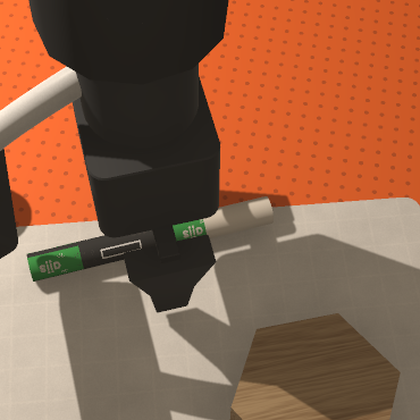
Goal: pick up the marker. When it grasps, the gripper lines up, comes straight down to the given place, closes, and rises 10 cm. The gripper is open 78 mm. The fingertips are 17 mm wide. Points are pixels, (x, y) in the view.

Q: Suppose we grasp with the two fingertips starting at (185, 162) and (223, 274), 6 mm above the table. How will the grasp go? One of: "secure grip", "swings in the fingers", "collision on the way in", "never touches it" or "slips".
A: secure grip
